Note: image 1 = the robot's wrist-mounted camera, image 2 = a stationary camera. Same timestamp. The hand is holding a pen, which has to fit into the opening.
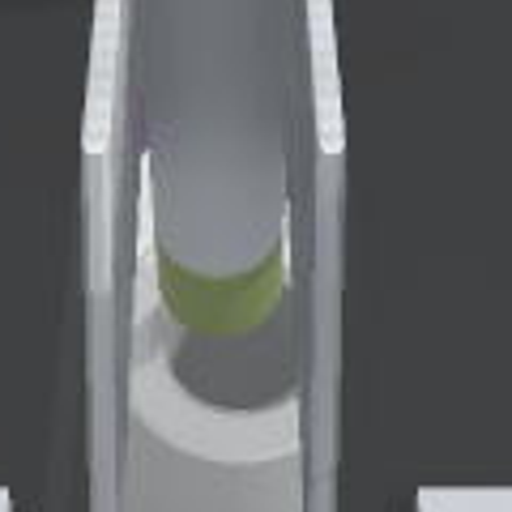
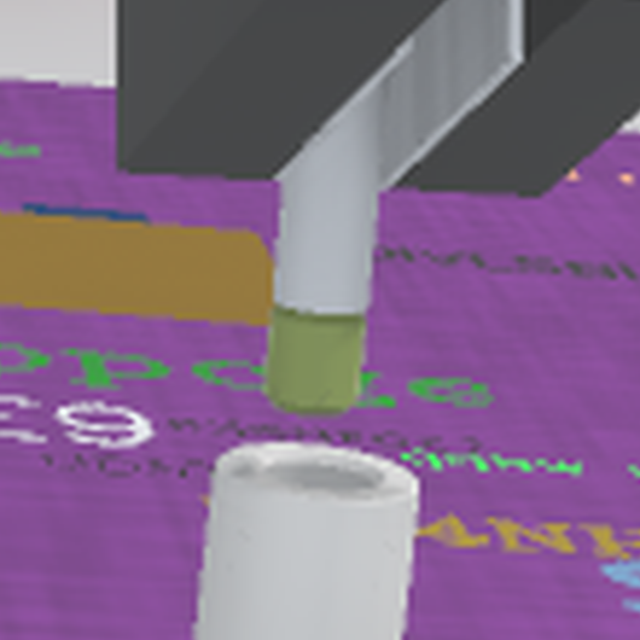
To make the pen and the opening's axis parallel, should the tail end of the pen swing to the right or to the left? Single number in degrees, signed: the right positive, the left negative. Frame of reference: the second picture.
+1
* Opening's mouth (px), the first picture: (238, 332)
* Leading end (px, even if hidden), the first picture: (220, 285)
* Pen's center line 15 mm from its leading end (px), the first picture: (217, 164)
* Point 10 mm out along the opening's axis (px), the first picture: (239, 260)
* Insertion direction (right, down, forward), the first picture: [0.00, 0.64, 0.77]
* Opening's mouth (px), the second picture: (318, 470)
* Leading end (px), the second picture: (309, 407)
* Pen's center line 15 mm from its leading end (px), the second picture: (327, 229)
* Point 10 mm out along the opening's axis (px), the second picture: (332, 352)
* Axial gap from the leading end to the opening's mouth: 5 mm
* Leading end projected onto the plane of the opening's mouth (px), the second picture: (302, 467)
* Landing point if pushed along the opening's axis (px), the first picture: (220, 321)

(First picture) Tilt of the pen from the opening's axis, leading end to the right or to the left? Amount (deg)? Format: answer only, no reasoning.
Right, 1 deg
